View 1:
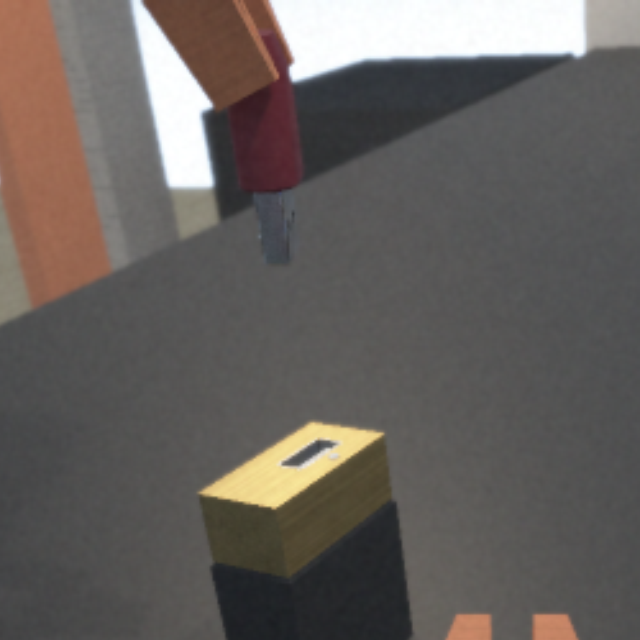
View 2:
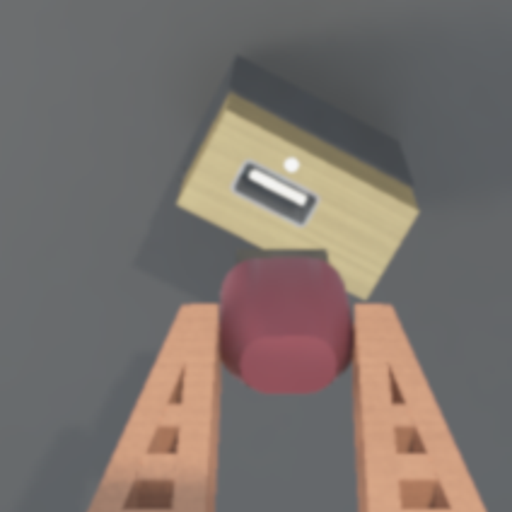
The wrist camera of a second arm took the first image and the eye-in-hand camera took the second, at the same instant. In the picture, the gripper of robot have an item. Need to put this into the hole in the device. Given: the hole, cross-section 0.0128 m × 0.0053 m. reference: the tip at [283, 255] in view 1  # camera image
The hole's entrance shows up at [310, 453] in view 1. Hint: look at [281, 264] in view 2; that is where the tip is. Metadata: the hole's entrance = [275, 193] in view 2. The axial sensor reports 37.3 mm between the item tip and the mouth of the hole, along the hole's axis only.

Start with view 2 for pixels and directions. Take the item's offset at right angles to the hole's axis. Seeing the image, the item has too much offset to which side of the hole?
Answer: The right
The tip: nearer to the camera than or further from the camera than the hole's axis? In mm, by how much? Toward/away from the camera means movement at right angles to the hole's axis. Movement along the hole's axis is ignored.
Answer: Nearer, 1.1 mm
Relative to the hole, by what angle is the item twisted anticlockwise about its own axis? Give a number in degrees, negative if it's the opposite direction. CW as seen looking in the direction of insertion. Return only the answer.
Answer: 28.3
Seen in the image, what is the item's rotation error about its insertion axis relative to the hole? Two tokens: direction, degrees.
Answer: anticlockwise 28.3
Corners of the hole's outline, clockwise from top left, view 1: [278, 464], [318, 439], [340, 442], [301, 468]
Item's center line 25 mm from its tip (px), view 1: [260, 98]
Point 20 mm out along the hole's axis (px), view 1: [293, 350]
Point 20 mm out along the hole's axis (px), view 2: [274, 232]
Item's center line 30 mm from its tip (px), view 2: [287, 349]
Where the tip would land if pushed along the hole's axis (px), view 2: [282, 186]
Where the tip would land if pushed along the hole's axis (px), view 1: [315, 455]
